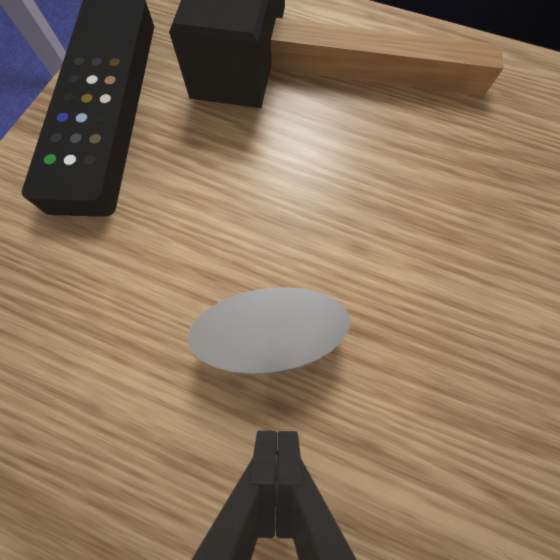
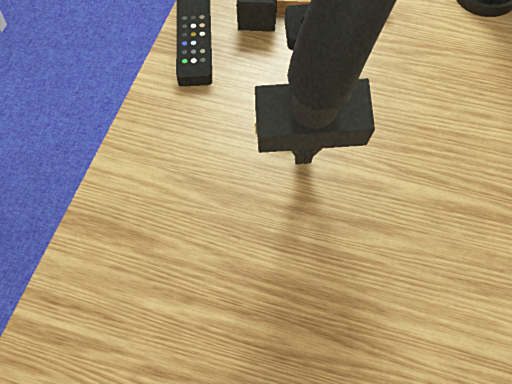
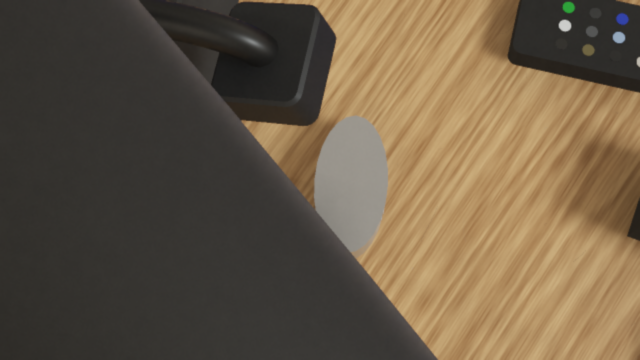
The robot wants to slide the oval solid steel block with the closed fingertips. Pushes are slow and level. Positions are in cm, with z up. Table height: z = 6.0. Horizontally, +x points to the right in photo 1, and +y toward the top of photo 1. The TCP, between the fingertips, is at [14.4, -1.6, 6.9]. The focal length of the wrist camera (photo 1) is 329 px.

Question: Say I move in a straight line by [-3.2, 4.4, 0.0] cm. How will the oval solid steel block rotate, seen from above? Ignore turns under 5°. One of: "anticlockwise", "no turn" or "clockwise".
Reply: clockwise
